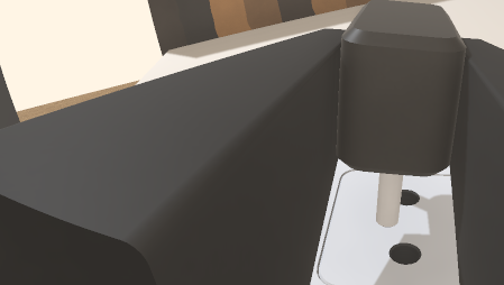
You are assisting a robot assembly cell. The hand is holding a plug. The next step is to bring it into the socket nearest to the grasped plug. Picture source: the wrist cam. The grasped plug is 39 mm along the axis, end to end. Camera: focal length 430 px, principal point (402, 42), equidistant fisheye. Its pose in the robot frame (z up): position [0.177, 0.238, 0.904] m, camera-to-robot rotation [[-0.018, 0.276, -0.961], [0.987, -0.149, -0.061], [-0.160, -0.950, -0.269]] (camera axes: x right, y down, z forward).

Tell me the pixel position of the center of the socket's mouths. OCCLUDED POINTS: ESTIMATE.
(405, 223)
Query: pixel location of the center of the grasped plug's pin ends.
(388, 196)
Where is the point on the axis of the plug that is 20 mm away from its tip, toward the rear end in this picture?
(396, 111)
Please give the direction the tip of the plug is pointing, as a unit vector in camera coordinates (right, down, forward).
[-0.09, 0.97, 0.22]
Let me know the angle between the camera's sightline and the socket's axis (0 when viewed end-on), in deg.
50 degrees
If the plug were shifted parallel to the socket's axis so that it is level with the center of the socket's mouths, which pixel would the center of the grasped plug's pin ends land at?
(387, 212)
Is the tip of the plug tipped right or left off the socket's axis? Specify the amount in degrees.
Left, 1 degree
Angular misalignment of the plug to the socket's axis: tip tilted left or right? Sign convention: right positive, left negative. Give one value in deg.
-1
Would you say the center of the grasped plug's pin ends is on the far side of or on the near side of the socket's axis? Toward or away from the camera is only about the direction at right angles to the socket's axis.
Far side
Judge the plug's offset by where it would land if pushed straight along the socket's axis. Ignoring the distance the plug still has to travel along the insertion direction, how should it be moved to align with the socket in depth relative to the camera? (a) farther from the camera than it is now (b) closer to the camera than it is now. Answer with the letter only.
b
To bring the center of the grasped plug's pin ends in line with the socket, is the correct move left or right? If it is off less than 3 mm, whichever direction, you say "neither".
Right
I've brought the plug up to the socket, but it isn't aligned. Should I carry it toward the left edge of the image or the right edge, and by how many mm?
The right edge, 4.0 mm
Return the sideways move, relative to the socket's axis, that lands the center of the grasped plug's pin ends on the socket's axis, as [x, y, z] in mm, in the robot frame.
[3.5, 3.9, -0.9]
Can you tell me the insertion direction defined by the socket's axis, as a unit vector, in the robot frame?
[0.00, -0.23, -0.97]
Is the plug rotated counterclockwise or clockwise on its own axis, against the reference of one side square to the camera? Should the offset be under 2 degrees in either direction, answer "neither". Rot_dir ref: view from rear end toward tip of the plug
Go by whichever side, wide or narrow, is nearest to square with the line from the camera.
neither
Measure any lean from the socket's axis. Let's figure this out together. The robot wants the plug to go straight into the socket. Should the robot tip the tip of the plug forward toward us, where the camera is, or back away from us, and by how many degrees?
Back away from us, 3 degrees.
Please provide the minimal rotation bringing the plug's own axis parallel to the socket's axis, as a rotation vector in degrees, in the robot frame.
[1, 3, -1]
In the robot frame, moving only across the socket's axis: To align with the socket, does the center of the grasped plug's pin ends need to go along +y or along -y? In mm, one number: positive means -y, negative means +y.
-3.9
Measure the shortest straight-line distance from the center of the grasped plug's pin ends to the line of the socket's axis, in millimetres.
5.3 mm
